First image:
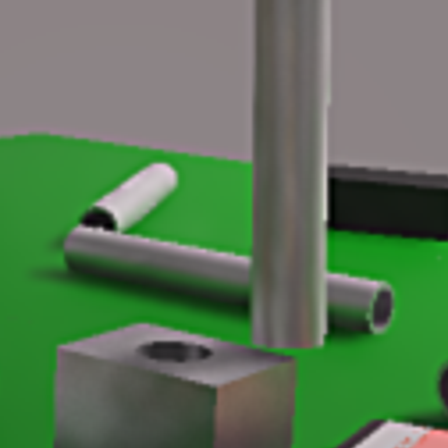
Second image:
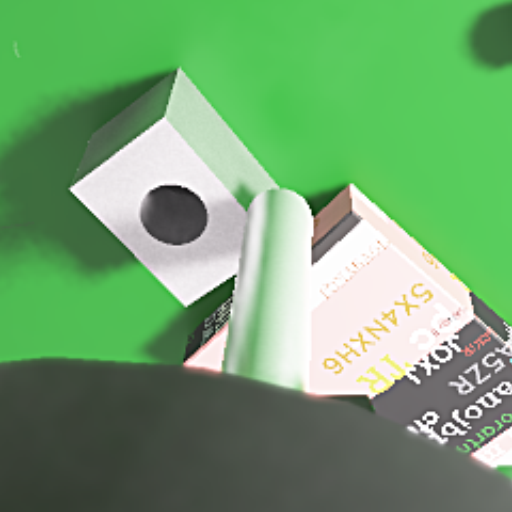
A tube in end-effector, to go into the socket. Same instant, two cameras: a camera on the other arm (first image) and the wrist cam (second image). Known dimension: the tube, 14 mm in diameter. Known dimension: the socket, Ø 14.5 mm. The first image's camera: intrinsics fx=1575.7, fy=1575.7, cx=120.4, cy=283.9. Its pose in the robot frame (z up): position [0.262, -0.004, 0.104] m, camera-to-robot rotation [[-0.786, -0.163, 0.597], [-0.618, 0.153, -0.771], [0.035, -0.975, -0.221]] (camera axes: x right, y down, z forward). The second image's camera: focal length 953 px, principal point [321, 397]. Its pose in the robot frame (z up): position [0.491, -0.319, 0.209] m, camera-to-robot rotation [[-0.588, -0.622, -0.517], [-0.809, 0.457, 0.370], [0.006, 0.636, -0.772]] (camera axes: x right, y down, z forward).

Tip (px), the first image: [287, 343]
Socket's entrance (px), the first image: [174, 351]
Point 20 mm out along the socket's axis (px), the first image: [178, 246]
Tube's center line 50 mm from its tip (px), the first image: [290, 79]
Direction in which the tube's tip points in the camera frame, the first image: [0.00, 0.99, 0.12]
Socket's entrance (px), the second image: [173, 215]
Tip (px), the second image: [279, 219]
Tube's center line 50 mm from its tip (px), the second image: [268, 335]
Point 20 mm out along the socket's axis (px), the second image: [162, 265]
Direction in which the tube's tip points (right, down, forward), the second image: [0.00, -0.55, 0.84]
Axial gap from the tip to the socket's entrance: 0.9 mm
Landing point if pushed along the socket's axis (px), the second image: [279, 217]
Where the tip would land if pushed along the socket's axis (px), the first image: [287, 347]
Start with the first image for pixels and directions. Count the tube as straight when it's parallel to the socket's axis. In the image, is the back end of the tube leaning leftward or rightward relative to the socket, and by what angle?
Leftward, 2°
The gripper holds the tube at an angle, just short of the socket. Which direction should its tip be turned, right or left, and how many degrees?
Left, 2 degrees
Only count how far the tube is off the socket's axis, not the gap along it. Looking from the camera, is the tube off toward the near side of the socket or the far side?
Far side
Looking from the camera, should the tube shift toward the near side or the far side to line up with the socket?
Near side
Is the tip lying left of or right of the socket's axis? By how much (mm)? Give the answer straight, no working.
Right, 21.3 mm
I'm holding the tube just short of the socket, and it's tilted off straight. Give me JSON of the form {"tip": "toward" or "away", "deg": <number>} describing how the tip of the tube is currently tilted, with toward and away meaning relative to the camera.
{"tip": "toward", "deg": 6}
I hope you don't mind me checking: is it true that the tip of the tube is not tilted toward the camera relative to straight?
No
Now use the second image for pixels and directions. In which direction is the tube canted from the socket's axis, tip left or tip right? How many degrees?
Right, 1°
